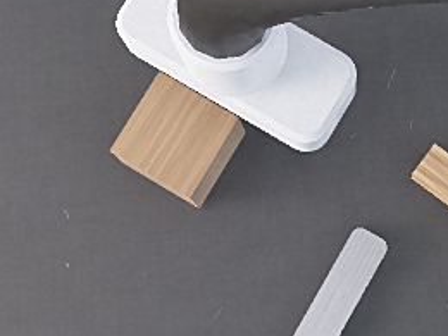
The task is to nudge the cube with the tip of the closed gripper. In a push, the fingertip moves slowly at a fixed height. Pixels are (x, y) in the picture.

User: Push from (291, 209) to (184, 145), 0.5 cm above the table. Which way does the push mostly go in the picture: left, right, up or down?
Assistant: left

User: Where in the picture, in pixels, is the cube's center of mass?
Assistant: (179, 141)

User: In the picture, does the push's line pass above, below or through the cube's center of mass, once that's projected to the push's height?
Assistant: Through it

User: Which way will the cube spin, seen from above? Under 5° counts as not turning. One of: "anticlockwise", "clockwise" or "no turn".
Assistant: no turn
